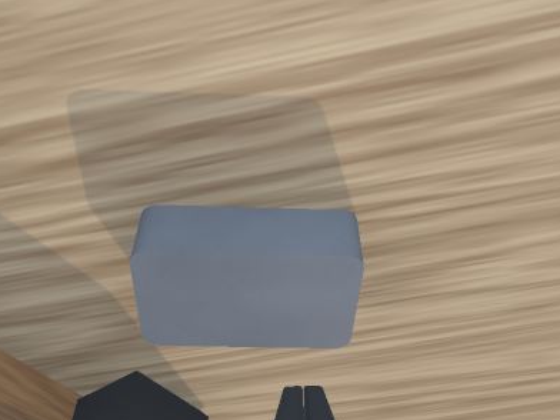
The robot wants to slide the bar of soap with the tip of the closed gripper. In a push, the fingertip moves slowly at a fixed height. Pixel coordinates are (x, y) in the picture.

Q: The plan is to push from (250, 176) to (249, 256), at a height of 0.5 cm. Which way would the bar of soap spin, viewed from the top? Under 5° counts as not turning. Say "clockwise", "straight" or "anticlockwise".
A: straight
